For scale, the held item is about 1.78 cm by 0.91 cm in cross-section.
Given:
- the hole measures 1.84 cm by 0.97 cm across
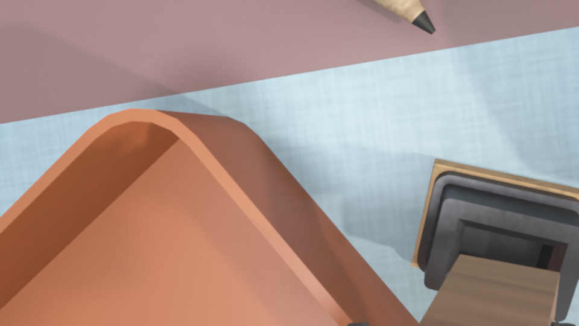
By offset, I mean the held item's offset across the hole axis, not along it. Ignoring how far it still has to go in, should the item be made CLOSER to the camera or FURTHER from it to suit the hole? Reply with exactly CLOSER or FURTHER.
FURTHER

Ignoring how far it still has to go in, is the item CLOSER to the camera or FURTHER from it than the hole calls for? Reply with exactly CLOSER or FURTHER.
CLOSER

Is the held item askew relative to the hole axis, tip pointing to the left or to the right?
Right

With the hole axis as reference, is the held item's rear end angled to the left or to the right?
Left

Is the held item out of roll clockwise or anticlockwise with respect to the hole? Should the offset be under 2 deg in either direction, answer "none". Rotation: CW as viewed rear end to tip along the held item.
Anticlockwise

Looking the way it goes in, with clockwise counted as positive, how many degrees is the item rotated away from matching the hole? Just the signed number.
-9.7

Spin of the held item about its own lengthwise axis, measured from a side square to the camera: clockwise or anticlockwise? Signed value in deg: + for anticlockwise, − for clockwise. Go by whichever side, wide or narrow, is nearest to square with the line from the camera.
13.3
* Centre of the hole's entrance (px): (504, 260)
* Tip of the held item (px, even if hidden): (507, 282)
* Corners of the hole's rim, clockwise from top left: (465, 229), (555, 249), (543, 291), (455, 269)
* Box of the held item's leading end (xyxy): [463, 257, 554, 309]
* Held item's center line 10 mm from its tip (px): (497, 307)
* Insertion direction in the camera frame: [0.25, -0.23, 0.94]
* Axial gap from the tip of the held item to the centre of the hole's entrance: 13.9 mm
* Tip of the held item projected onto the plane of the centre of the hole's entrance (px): (500, 255)
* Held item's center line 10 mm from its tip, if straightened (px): (513, 306)
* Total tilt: 15.2 deg
